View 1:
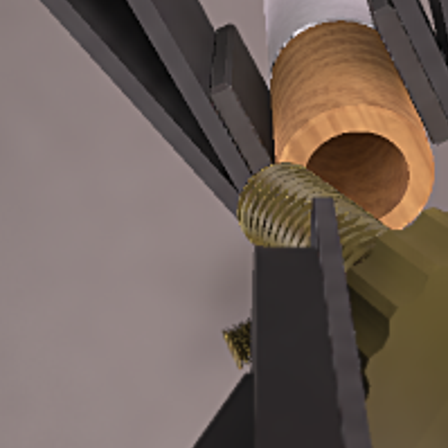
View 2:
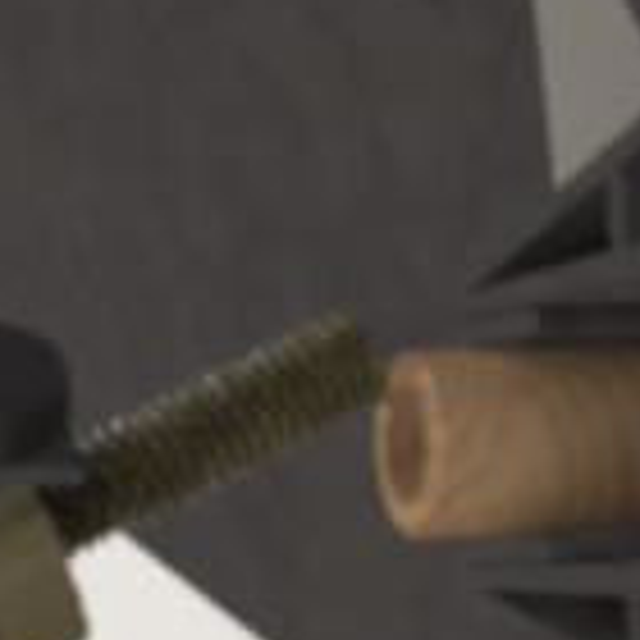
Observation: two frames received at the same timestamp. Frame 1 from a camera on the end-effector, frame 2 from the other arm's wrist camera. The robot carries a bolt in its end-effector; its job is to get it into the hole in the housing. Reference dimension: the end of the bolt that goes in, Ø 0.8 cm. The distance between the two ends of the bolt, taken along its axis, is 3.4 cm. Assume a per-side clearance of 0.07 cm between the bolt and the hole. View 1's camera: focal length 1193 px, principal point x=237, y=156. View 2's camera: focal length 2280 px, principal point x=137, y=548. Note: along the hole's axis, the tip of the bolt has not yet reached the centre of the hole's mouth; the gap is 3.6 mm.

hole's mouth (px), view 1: x=356, y=178
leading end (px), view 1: x=277, y=204
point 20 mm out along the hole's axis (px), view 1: x=381, y=309
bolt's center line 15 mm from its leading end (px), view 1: x=357, y=269
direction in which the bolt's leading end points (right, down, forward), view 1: [-0.36, -0.28, 0.89]
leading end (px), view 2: x=366, y=356
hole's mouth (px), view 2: x=405, y=444
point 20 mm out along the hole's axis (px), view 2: x=144, y=455
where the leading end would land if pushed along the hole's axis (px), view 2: x=413, y=354
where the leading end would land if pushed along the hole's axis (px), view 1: x=276, y=184
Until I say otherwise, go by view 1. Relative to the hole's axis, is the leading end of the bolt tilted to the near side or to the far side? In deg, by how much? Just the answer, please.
6.5 degrees to the far side
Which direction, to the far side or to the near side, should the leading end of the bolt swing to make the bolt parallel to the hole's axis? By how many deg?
6.5 degrees to the near side
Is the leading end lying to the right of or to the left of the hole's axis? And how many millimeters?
7 mm left
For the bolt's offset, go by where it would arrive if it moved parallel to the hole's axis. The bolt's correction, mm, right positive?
7 mm
